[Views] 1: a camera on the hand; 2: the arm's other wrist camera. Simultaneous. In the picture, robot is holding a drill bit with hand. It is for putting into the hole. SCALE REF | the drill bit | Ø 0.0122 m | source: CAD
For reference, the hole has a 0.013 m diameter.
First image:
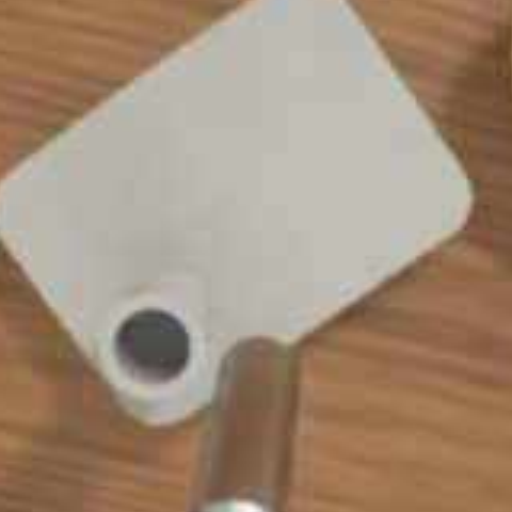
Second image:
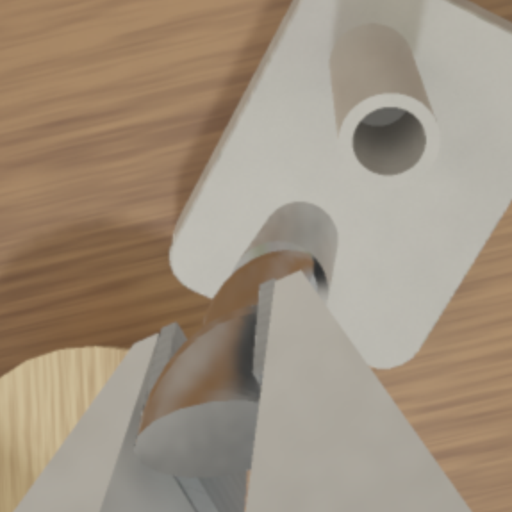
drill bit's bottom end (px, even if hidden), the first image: (260, 369)
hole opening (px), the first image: (152, 347)
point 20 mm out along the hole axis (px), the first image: (141, 368)
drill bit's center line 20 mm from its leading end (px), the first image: (249, 440)
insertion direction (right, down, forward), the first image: [-0.03, -0.27, 0.96]
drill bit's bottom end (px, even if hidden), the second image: (300, 238)
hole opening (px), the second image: (389, 141)
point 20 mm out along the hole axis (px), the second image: (400, 188)
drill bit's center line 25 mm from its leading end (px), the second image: (288, 265)
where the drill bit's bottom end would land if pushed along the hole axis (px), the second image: (298, 185)
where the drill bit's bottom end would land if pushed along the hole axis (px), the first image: (259, 347)
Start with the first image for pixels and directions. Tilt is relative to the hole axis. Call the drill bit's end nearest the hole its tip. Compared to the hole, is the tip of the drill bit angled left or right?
Right.
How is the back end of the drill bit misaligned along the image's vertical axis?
Tilted down
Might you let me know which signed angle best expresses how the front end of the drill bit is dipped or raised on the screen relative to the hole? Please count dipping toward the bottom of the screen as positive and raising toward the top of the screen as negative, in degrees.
-18°
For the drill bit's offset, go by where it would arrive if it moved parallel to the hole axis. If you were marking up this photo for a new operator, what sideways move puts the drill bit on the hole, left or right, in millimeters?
Left, 17.8 mm
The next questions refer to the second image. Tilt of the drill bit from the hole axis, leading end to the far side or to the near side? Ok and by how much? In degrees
19° to the far side
